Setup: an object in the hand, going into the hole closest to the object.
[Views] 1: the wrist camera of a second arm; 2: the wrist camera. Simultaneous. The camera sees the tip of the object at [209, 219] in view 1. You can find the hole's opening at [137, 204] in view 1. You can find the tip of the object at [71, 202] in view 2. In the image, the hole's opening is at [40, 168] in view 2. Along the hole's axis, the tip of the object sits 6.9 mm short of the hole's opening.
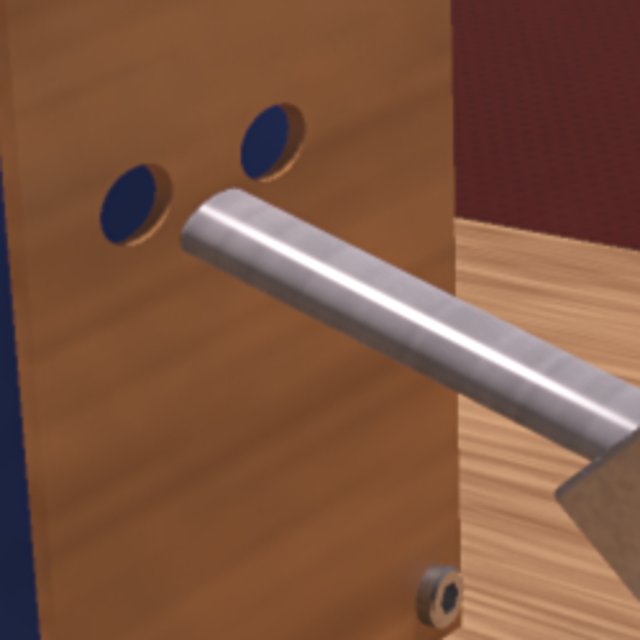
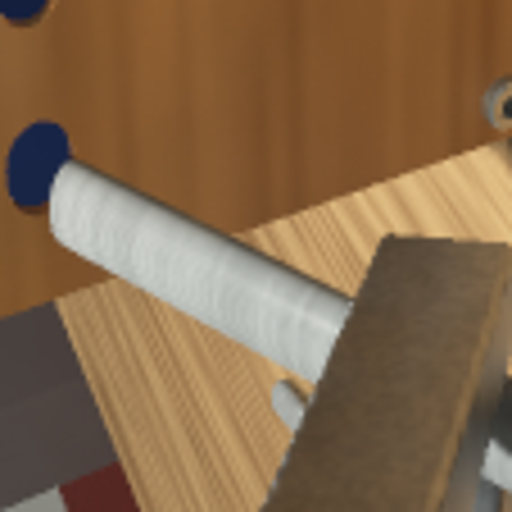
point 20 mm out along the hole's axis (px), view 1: [350, 223]
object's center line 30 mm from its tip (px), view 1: [534, 384]
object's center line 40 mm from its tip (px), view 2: [404, 378]
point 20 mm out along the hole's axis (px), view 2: [109, 288]
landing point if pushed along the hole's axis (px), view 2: [49, 164]
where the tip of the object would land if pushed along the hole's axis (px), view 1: [138, 213]
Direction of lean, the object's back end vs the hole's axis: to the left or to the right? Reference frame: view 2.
right
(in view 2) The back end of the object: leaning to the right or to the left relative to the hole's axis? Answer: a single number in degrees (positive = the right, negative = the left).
+21
